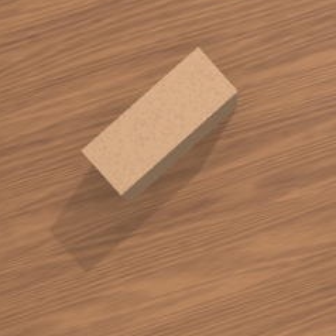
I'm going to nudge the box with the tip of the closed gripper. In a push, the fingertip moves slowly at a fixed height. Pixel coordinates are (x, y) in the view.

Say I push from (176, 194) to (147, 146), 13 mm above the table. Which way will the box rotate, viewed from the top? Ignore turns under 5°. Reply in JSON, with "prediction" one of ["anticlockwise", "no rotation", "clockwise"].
{"prediction": "clockwise"}
